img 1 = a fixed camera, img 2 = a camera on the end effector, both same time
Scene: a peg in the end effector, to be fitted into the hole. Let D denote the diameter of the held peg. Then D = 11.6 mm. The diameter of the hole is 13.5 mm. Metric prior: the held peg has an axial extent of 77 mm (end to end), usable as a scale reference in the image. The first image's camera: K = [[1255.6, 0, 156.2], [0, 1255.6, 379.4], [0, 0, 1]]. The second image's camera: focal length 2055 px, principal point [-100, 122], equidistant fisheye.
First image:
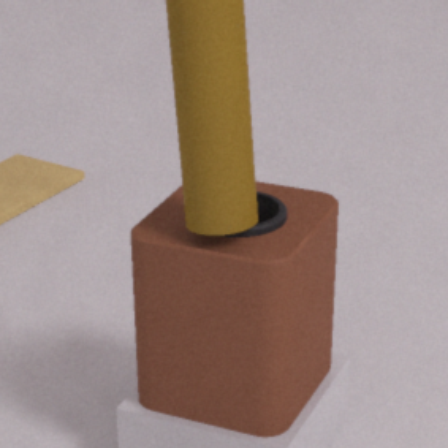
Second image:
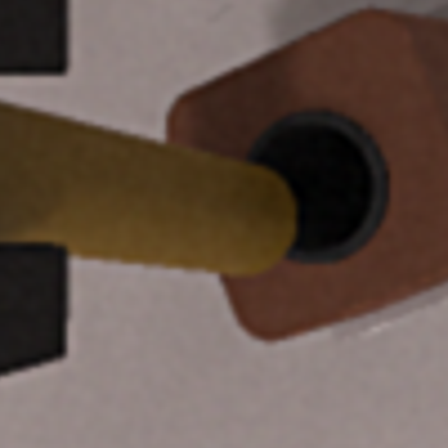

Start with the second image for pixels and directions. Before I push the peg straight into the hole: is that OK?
No. Tilt the peg's back end 6° down in the image, pivoting on its tip. Shift the peg 0.0024 m up in the image and 0.0075 m towards the camera. Then push it straight in.
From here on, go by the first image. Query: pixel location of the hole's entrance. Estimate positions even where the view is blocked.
[239, 208]
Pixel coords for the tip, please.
[221, 222]
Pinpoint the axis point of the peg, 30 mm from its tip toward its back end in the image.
[207, 33]
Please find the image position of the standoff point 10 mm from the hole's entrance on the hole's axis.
[239, 151]
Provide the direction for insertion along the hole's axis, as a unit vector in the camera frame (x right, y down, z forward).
[0.03, 0.85, 0.53]
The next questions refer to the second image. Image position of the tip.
[243, 219]
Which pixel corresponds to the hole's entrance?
[311, 187]
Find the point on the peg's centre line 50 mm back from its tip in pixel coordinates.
[34, 182]
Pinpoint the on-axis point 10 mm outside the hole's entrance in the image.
[279, 191]
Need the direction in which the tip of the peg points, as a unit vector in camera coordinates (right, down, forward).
[0.49, 0.10, 0.86]
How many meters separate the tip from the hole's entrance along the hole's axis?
0.0009 m
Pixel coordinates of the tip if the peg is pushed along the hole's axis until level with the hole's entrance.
[247, 219]
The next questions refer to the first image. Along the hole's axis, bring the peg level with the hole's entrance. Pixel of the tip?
[221, 227]
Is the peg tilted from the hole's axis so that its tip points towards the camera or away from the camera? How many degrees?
towards, 5°
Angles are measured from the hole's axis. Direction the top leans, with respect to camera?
Away from the camera.
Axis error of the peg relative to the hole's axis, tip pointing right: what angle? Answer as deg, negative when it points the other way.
+4
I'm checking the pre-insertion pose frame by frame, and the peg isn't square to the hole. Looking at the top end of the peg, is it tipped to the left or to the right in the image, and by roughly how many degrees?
To the left, about 4°
